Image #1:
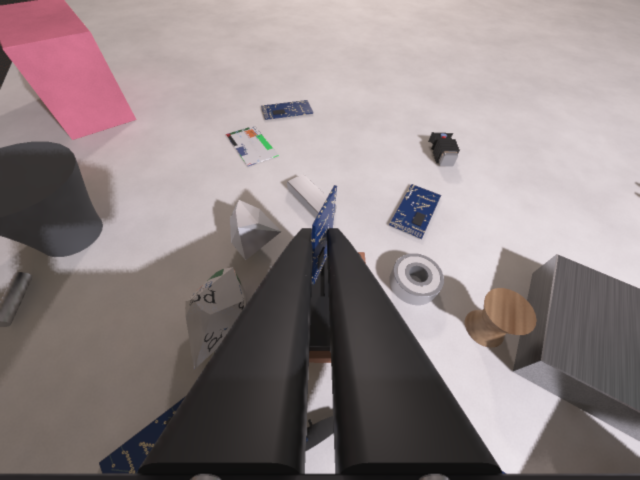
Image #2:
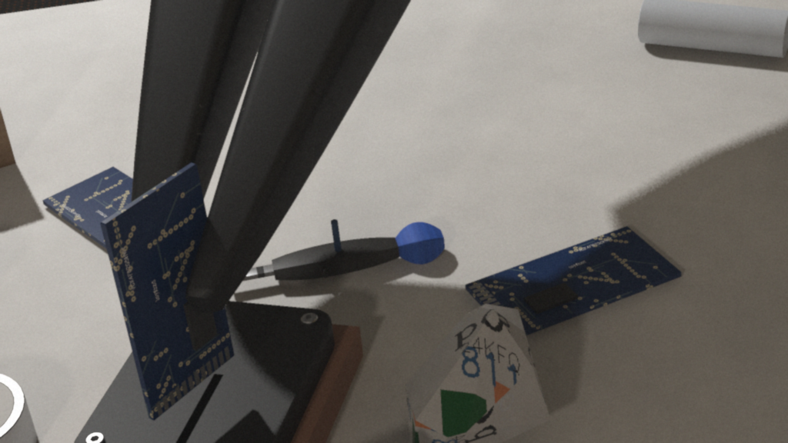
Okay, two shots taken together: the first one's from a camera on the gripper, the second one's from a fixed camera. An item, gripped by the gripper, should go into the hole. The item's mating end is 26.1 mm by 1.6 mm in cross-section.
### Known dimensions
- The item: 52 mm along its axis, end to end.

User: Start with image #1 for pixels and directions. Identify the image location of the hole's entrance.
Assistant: (322, 275)

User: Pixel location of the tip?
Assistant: (321, 265)

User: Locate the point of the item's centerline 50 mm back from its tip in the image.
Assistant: (325, 207)

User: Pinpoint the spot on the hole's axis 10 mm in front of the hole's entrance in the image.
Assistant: (323, 267)

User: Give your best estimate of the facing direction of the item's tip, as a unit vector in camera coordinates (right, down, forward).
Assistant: [-0.03, 0.59, 0.81]

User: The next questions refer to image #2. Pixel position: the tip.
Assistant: (192, 386)

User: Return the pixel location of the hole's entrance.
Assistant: (198, 411)

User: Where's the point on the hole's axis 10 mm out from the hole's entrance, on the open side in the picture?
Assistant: (190, 378)

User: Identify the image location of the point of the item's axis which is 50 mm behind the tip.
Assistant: (151, 201)

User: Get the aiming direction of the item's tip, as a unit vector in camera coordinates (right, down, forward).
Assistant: [0.09, 0.83, 0.55]

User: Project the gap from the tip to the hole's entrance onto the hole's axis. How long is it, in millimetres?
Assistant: 9.1 mm

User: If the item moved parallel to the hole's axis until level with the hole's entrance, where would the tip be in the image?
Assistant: (199, 416)

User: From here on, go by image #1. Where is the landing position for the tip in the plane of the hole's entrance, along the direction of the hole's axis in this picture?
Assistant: (320, 273)

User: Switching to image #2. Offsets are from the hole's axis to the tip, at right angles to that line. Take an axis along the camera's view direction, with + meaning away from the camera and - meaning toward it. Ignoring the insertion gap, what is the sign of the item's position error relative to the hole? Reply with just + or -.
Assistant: -

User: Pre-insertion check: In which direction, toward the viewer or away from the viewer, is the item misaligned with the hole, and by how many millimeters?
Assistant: Toward the viewer, 1.9 mm

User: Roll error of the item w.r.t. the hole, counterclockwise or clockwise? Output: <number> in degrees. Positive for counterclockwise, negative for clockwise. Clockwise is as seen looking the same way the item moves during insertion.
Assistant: -22

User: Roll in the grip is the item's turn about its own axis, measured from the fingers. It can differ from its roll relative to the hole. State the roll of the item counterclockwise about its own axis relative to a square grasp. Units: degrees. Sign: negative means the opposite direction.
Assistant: -22

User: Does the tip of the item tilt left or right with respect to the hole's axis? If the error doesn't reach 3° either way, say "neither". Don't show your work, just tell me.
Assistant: neither

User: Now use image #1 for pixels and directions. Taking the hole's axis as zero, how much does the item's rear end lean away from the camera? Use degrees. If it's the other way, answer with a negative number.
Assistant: 0

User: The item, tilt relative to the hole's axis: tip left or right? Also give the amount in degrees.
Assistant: 0°
